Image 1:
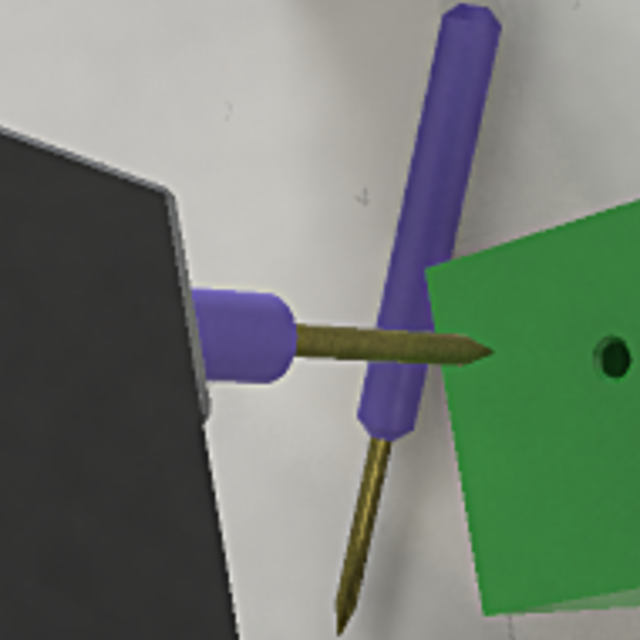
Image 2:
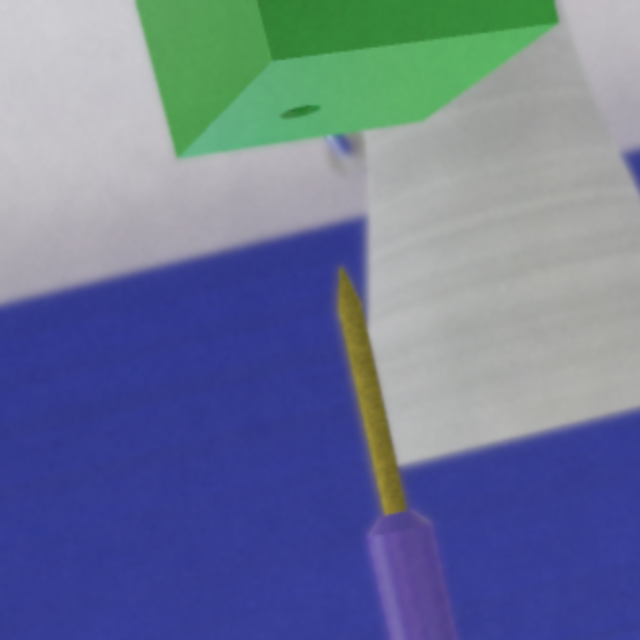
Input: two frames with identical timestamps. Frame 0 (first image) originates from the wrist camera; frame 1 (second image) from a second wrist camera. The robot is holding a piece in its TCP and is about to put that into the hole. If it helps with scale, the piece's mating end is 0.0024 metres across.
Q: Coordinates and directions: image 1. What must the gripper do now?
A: It's lined up and straight, so slide it straight in.
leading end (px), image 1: (492, 352)
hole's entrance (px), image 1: (611, 360)
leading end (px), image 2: (340, 265)
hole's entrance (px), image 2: (300, 111)
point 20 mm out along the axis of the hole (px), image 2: (356, 336)
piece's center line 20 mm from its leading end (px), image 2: (389, 483)
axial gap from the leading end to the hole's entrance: 14 mm
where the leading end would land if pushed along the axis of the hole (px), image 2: (302, 112)
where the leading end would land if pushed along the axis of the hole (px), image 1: (607, 356)
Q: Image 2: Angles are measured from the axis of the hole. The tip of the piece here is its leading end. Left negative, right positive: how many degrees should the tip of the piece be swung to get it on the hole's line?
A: -2°
